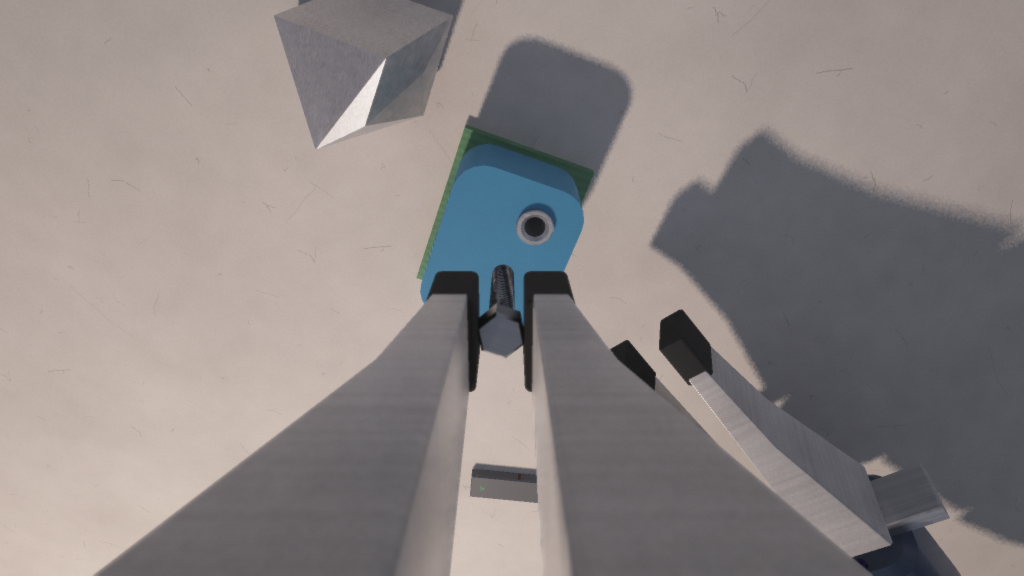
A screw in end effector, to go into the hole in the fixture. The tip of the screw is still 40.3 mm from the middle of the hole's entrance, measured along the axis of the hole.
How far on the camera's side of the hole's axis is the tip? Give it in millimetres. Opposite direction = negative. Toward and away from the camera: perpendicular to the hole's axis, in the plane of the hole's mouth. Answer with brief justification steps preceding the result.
Tip at (502, 274), hole at (534, 228)
Gap along the axis ≈ 40.3 mm
Pushed straight in, it lands at (505, 220)
Its miss has a component of 8.6 px toward the camera
Scale that way ≈ 2.85 px/mm
Offset = 8.6 / 2.85 = 3.0 mm
Final answer: 3.0
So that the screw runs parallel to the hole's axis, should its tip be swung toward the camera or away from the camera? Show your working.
If it were straight, the screw would be seen about 26° from end-on
It's seen about 18° from end-on
Its back end leans 26 - 18 = 8° toward the camera, so its tip points away from the camera
Final answer: Toward
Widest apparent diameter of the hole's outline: 21 px
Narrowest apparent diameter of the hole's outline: 20 px
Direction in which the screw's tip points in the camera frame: [0.00, -0.33, 0.94]
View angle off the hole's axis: 22°
